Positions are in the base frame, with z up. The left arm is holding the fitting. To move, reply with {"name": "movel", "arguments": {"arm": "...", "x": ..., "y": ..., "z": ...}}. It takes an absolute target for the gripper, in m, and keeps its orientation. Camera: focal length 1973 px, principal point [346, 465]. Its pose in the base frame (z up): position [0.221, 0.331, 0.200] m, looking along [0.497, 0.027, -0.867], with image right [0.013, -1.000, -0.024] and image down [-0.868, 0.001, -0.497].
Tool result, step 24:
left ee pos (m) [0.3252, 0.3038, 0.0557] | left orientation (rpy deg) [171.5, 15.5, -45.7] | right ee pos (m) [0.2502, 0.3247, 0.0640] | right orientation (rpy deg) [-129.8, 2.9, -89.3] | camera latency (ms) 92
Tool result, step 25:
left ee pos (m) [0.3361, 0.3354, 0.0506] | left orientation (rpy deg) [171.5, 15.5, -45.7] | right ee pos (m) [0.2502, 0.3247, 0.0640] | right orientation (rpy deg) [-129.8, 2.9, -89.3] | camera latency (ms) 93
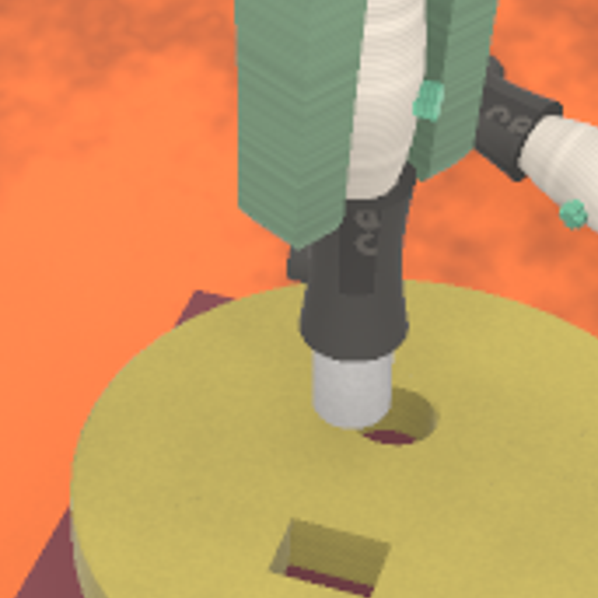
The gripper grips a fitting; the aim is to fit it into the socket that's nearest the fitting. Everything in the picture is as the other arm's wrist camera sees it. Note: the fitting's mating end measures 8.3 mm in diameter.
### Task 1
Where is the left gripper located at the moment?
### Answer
[0.3361, 0.3354, 0.0506]
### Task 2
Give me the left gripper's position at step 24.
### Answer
[0.3252, 0.3038, 0.0557]
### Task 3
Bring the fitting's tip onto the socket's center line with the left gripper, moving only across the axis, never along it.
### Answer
{"name": "movel", "arguments": {"arm": "left", "x": 0.3377, "y": 0.3308, "z": 0.0497}}
